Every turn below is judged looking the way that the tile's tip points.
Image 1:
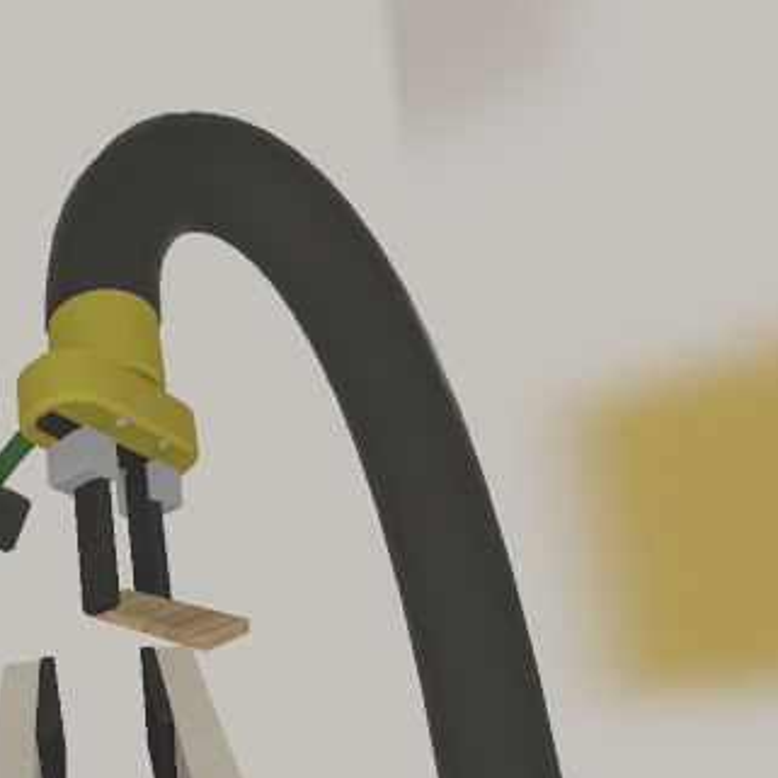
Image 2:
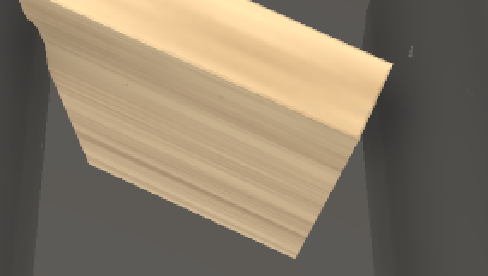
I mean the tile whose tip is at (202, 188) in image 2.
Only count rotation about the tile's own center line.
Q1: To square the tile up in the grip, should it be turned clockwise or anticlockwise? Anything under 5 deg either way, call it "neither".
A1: Anticlockwise
